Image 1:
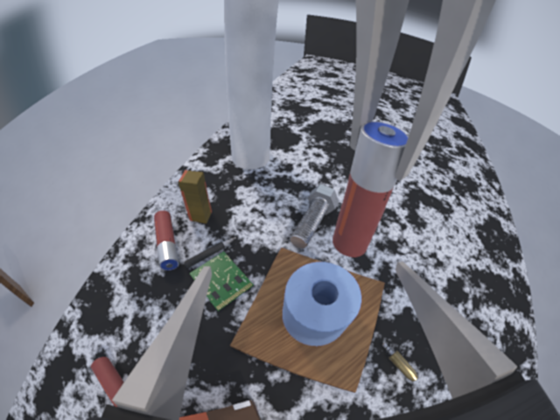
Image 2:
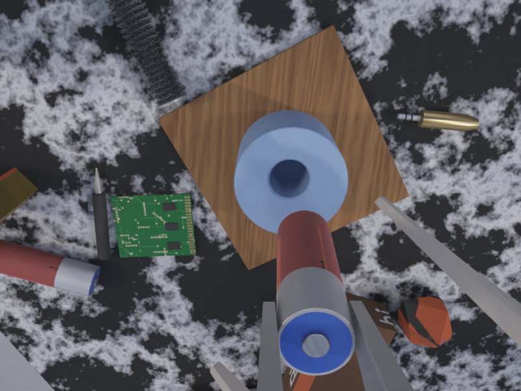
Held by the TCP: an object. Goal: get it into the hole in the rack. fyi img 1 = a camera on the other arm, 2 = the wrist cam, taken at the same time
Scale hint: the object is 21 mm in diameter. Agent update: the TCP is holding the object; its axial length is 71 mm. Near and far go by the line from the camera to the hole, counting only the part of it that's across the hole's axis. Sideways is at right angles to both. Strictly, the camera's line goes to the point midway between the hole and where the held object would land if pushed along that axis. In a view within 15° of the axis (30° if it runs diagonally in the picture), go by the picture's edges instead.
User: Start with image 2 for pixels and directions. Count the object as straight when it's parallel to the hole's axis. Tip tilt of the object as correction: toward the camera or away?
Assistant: As correction, the tip should be tilted 2° toward the camera.
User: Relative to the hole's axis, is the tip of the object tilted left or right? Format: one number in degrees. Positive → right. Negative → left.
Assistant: 2
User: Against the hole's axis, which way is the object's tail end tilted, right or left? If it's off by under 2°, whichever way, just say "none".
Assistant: none
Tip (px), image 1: [350, 242]
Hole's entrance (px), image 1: [325, 292]
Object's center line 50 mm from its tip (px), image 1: [374, 172]
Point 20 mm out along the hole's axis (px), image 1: [330, 280]
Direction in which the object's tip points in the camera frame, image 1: [-0.04, 0.70, 0.71]
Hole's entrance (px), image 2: [289, 179]
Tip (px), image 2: [303, 234]
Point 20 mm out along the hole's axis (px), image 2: [291, 192]
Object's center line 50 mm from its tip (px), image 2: [311, 302]
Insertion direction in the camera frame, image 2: [0.01, -0.36, 0.93]
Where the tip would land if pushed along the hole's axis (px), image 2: [293, 178]
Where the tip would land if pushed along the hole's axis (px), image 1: [327, 293]
